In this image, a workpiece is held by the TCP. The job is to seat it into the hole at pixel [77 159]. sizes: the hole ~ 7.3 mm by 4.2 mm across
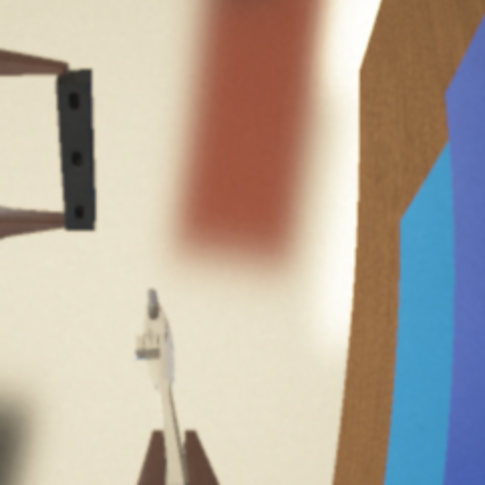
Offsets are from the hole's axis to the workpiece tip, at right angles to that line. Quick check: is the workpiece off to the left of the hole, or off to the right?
It's off to the right.

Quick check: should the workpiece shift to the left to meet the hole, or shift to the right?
It should shift to the left.

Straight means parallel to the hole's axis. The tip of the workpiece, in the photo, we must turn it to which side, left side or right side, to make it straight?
right

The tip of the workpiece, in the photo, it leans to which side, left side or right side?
left

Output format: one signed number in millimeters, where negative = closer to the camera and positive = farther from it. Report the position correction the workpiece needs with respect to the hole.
-21.5

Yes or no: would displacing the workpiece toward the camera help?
Yes
